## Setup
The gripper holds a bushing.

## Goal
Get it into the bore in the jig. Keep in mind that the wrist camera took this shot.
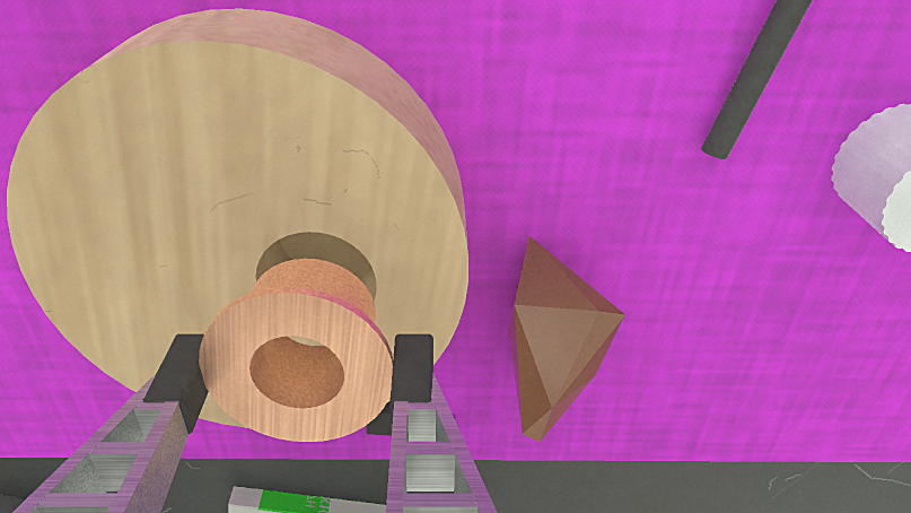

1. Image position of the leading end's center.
x=313, y=313
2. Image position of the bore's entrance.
x=316, y=284
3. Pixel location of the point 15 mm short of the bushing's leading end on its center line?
x=302, y=354
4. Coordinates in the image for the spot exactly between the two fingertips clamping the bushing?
x=306, y=348
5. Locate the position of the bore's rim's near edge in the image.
x=329, y=234
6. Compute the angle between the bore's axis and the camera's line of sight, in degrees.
36
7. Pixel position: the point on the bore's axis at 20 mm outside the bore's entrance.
x=304, y=333
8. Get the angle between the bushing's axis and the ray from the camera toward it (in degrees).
36
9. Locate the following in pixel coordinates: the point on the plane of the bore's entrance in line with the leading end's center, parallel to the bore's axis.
x=324, y=267
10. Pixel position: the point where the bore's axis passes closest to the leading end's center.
x=304, y=330
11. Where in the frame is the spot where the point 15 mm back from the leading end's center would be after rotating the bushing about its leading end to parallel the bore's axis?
x=302, y=356
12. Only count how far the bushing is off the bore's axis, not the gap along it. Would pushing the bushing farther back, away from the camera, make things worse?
No
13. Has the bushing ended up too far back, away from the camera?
No
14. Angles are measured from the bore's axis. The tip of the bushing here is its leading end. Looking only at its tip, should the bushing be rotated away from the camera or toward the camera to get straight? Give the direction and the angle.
Toward the camera, 2°
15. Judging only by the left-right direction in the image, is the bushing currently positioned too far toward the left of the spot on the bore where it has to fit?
No
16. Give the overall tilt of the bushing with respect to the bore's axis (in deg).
2
